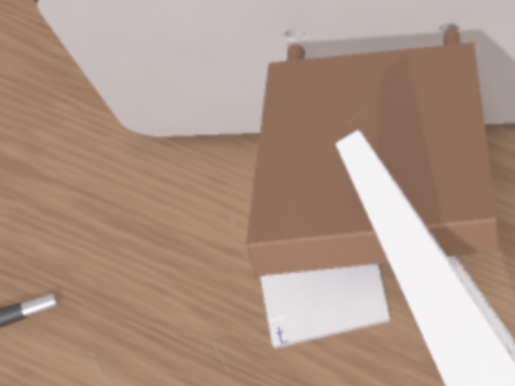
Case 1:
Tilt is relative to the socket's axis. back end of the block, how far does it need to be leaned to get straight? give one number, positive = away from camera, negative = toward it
+29°
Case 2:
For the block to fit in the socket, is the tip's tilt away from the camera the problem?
Yes
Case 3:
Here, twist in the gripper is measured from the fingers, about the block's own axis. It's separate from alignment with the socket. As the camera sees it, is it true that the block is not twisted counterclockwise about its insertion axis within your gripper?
Yes
